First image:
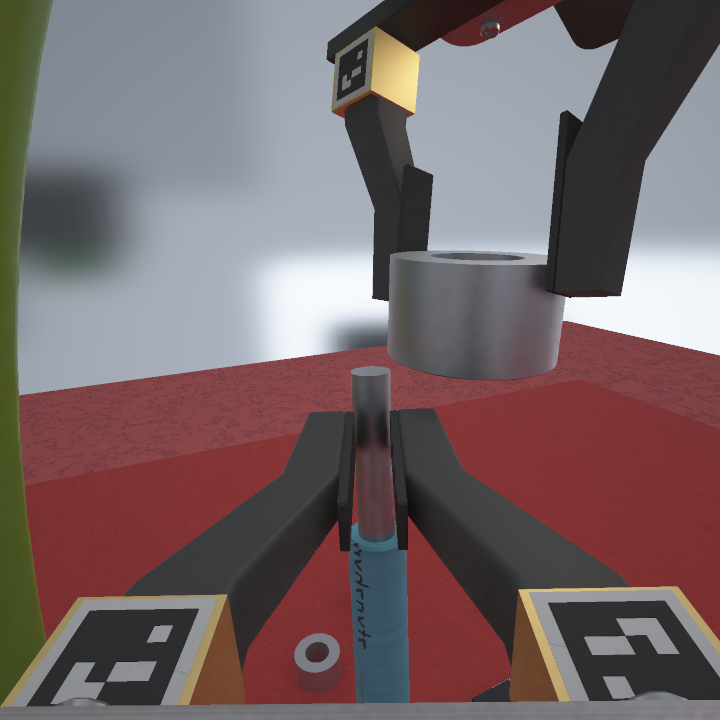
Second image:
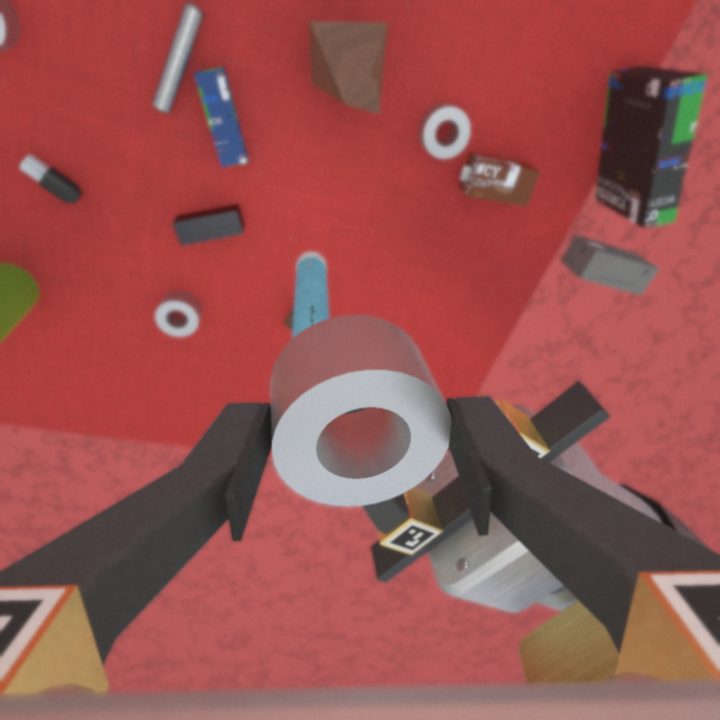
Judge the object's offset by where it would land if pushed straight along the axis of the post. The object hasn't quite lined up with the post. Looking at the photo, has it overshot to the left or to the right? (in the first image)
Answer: It has overshot to the right.
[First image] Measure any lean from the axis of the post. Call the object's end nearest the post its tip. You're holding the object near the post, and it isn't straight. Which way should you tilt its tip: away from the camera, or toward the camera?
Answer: toward
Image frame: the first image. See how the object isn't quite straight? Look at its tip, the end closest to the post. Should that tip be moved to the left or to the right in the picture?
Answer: Right
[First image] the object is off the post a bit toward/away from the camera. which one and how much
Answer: away, 8 mm
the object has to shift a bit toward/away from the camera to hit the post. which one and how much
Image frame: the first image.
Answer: toward, 8 mm
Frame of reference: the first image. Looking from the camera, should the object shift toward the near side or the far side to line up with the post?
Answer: Near side
